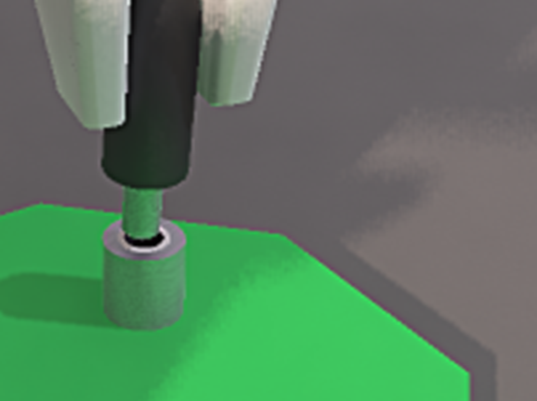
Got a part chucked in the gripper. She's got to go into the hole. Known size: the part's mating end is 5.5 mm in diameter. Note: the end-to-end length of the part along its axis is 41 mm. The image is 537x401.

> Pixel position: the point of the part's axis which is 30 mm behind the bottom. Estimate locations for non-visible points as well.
(154, 44)
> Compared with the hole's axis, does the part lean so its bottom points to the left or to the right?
left
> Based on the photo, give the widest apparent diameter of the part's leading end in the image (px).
27 px
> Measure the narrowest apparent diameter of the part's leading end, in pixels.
15 px
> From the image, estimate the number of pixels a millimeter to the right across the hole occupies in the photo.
6.9
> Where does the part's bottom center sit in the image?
(140, 231)
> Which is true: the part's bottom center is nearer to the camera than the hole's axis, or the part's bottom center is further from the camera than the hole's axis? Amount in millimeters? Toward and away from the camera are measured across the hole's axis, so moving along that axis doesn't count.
nearer, 2 mm
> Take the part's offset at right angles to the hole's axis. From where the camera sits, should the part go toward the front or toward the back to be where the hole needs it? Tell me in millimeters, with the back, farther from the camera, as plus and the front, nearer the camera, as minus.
+2 mm
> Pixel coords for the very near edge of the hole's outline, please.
(143, 248)
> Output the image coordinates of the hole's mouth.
(144, 237)
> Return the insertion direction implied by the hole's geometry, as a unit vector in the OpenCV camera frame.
[0.01, 0.91, 0.41]
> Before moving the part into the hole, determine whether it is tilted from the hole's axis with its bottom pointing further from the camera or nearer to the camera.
further
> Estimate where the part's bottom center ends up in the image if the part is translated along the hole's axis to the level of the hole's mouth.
(140, 243)
